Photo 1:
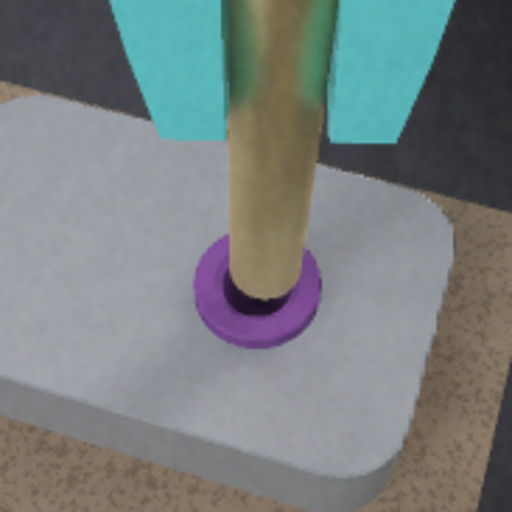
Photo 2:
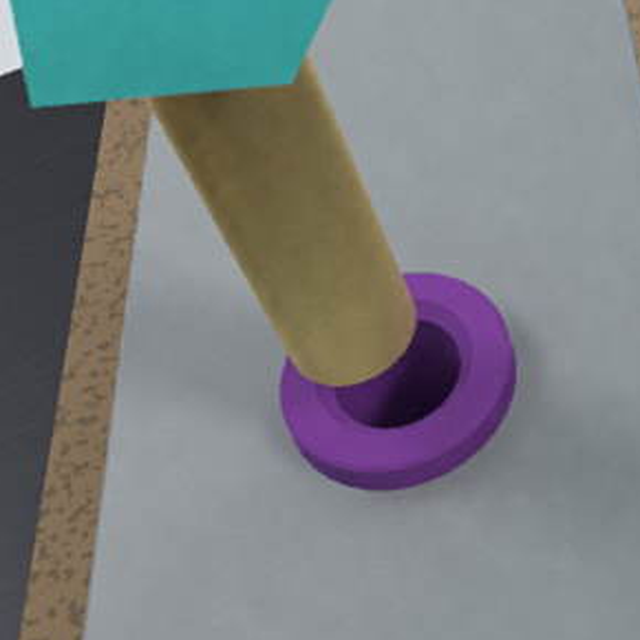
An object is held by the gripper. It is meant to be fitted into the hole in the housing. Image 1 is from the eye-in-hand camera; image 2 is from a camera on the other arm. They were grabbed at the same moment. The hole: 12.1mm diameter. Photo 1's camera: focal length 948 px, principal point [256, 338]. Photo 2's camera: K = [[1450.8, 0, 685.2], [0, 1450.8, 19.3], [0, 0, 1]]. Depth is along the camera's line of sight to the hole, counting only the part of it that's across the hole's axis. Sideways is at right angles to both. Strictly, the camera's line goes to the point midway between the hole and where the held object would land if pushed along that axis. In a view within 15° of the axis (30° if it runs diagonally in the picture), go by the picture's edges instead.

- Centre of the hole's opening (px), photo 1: [257, 281]
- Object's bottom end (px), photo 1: [265, 266]
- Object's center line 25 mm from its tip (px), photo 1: [271, 181]
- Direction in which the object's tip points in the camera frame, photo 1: [-0.02, 0.39, 0.92]
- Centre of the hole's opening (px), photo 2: [394, 363]
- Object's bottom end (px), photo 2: [352, 327]
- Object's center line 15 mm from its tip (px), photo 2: [303, 227]
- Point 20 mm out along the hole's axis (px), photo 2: [342, 230]
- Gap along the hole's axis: 9 mm
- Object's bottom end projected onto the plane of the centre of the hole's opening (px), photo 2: [375, 385]
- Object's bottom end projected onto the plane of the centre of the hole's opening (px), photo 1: [265, 293]
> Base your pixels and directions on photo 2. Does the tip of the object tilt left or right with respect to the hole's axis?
Right
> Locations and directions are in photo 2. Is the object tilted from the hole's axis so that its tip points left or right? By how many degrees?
2 deg right
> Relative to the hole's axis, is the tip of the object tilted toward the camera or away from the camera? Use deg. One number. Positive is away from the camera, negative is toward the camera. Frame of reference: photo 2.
2
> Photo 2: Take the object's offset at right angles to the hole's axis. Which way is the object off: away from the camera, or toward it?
toward
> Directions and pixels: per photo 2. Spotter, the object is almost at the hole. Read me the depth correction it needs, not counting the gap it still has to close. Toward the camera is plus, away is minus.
-1 mm
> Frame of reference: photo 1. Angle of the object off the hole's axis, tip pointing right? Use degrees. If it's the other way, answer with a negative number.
-2
